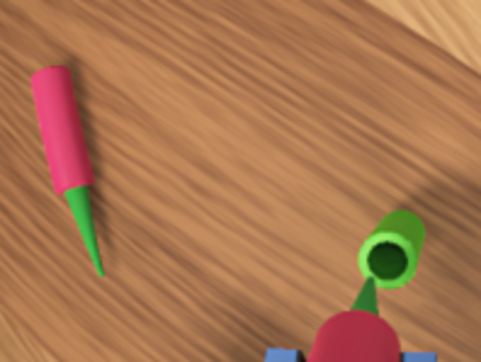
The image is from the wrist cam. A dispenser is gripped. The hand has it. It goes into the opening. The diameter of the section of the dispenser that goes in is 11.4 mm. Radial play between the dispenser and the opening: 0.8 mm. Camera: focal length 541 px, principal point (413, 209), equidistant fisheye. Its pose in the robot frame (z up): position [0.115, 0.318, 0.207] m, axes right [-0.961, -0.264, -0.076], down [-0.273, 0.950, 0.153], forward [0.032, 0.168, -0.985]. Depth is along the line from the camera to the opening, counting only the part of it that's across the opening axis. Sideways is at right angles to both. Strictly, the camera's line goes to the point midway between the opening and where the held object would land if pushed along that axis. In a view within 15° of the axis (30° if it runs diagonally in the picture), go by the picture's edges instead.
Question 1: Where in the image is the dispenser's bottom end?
(371, 279)

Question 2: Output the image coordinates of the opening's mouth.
(387, 261)

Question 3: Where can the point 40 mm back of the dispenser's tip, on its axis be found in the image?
(358, 343)

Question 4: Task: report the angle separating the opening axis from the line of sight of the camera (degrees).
16°

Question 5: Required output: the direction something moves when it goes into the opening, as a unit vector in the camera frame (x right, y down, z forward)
[0.08, -0.15, 0.99]

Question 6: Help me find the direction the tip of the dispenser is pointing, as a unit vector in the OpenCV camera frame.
[0.00, -0.25, 0.97]

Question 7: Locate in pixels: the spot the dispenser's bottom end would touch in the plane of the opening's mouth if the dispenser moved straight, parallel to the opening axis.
(375, 271)

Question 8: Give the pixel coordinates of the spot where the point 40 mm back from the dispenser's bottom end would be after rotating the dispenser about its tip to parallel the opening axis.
(344, 327)

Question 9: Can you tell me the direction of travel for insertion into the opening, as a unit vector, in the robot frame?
[0.00, 0.00, -1.00]

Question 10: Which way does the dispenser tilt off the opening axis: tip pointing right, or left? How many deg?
Left, 7°

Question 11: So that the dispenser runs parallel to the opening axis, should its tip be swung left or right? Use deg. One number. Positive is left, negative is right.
-7

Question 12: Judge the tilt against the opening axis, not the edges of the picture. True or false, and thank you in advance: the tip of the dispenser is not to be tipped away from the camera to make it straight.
False

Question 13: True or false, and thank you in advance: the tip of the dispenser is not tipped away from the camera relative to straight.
True

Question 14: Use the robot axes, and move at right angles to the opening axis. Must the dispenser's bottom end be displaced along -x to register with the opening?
Yes

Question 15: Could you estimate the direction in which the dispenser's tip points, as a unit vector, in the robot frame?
[0.10, -0.08, -0.99]

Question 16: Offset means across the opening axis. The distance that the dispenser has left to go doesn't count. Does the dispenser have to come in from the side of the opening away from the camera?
Yes

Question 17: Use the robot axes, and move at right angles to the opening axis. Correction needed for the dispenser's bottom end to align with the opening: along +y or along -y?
-y

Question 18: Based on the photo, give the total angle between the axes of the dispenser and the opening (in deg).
7°
